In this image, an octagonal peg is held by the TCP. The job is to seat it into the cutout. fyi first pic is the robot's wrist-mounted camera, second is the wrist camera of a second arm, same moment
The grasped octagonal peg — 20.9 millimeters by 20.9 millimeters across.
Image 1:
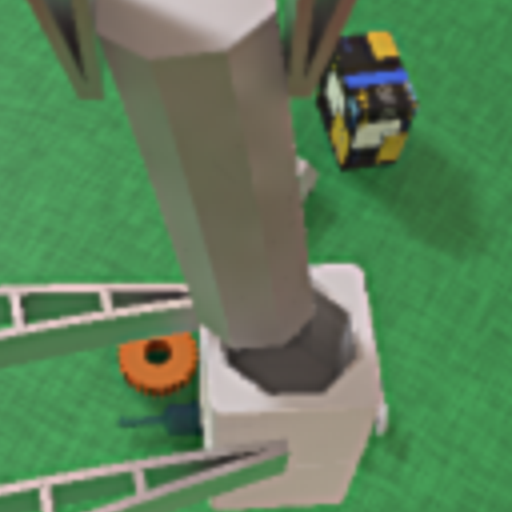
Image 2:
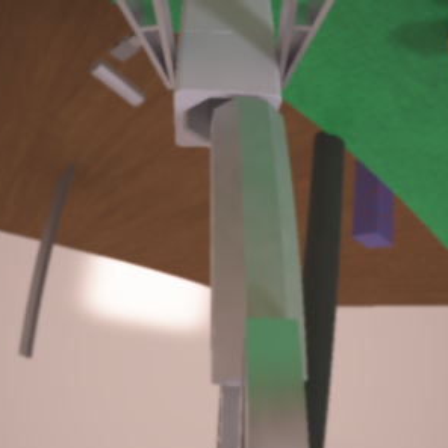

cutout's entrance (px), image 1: [290, 334]
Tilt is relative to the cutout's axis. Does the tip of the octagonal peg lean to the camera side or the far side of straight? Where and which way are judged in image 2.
It leans to the far side, by 8.1°.
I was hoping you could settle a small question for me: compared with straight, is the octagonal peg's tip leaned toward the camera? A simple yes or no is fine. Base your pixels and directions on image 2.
No
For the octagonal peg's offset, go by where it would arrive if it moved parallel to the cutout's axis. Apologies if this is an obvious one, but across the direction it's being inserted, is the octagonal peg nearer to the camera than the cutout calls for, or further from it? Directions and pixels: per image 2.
nearer
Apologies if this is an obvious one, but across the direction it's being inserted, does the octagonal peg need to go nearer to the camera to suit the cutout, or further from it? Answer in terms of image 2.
further
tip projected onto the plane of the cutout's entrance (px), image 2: [245, 113]
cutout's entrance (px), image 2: [224, 122]
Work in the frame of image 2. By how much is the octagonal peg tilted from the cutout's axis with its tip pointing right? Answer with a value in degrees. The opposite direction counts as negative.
-1.0
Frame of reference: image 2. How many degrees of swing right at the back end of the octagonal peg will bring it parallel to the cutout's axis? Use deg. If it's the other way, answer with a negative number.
-1.0
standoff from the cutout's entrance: 3.8 mm
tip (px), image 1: [254, 298]
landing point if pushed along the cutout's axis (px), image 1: [254, 308]
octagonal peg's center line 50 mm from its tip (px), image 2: [254, 266]
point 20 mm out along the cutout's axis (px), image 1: [298, 280]
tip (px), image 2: [246, 122]
